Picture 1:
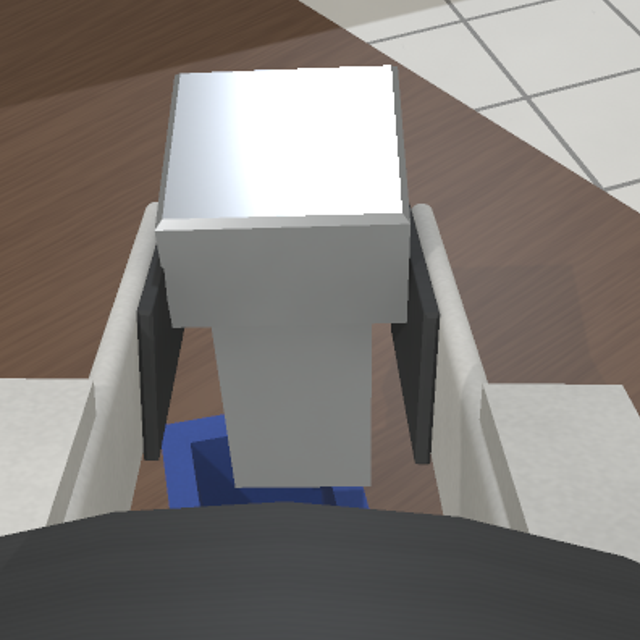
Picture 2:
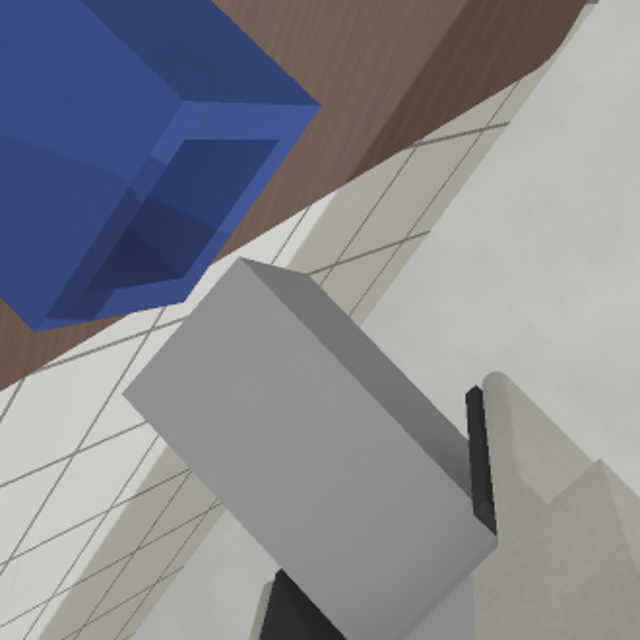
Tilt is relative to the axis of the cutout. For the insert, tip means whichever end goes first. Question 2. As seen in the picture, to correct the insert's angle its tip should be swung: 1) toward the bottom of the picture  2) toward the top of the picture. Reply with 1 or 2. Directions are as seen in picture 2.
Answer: 1
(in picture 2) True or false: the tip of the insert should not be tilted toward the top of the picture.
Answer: True
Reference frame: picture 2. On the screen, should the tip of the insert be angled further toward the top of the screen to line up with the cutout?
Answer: No
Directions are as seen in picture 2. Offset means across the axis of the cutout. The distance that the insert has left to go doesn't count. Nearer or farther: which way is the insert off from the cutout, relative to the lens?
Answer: Farther
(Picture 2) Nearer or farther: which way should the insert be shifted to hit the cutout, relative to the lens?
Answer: Nearer
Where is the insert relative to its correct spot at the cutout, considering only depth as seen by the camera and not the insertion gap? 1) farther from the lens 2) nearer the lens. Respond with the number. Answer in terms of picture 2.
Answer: 1
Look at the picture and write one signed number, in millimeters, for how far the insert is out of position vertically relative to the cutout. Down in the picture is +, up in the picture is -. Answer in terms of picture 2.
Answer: +7.5 mm
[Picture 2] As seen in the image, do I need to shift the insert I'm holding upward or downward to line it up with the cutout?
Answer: upward
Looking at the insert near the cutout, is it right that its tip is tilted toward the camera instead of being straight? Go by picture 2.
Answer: No
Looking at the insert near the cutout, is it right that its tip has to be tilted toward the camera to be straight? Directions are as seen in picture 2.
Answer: Yes
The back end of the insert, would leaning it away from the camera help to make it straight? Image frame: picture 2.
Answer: Yes
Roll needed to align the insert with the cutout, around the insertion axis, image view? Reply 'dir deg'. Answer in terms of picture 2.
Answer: ccw 11.1
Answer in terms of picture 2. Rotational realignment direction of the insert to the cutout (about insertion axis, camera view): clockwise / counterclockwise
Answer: counterclockwise
